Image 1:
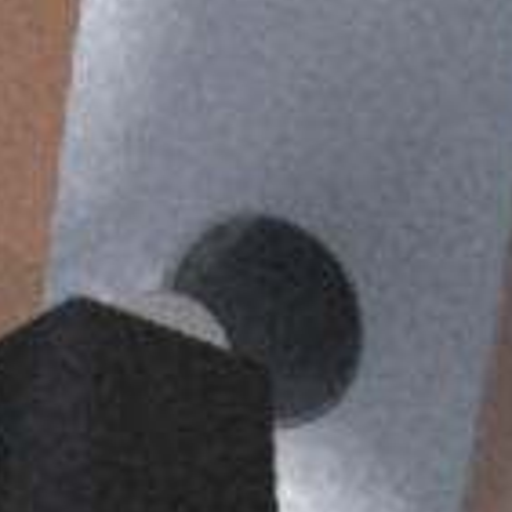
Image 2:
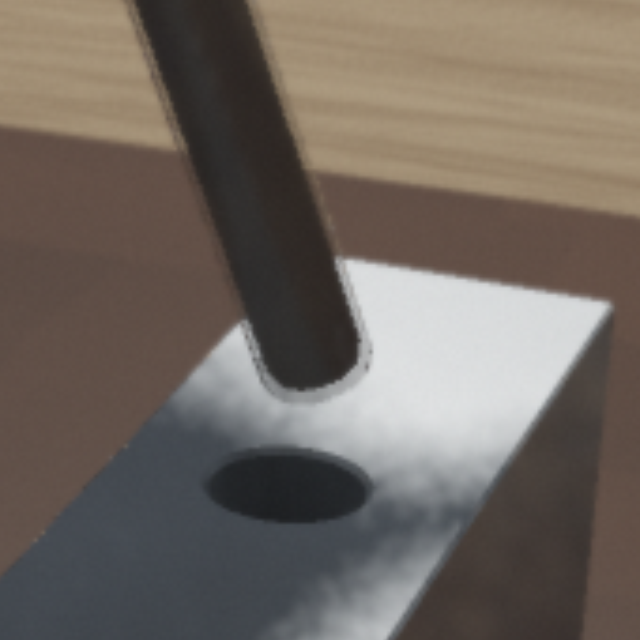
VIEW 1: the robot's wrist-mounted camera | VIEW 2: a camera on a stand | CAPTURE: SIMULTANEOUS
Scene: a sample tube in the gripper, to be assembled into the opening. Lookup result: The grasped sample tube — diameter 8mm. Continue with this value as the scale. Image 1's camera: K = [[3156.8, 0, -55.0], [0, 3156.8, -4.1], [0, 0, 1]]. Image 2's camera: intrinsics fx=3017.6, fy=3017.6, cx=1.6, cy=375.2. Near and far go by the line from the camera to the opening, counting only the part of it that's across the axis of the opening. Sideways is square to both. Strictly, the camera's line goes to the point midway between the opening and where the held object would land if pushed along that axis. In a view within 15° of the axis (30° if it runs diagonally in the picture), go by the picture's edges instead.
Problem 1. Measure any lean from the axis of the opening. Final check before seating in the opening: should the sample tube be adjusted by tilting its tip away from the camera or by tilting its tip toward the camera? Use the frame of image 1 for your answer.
It should be adjusted by tilting its tip 21.0° toward the camera.
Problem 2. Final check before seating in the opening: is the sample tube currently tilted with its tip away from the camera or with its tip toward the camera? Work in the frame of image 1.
It is tilted with its tip 21.0° away from the camera.
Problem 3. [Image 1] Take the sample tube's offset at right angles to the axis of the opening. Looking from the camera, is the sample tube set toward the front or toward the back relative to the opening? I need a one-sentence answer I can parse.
It is set toward the back.
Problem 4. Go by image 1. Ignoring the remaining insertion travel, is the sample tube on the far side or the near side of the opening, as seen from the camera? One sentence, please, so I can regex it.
It is on the far side.
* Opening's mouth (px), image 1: (260, 320)
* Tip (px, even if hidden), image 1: (157, 366)
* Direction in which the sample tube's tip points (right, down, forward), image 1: [0.22, 0.02, 0.97]
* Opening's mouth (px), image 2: (287, 483)
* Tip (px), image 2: (319, 373)
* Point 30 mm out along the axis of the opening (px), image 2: (308, 76)
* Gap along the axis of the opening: 9 mm
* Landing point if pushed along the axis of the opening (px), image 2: (313, 483)
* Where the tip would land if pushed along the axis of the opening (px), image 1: (229, 324)
